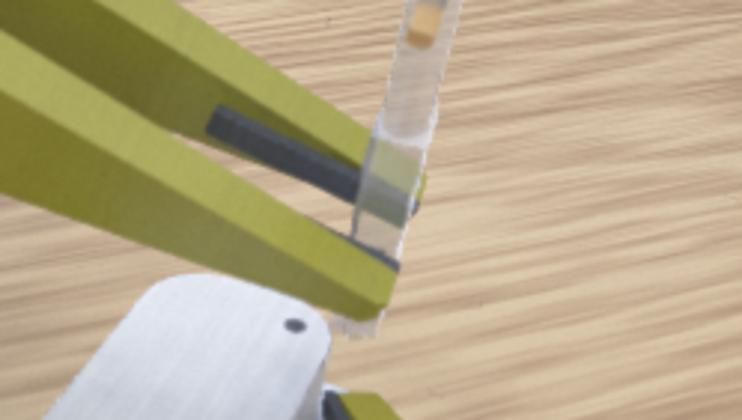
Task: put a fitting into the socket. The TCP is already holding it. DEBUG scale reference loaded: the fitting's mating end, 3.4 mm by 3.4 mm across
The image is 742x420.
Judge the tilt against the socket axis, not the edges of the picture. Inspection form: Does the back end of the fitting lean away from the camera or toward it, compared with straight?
The back end leans 15° toward the camera.
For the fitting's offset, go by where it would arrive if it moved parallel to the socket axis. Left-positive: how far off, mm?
-9.4 mm
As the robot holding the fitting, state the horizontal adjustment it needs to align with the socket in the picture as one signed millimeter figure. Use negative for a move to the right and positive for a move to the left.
+9.4 mm
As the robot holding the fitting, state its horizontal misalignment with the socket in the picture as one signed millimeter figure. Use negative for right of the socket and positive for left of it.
-9.4 mm
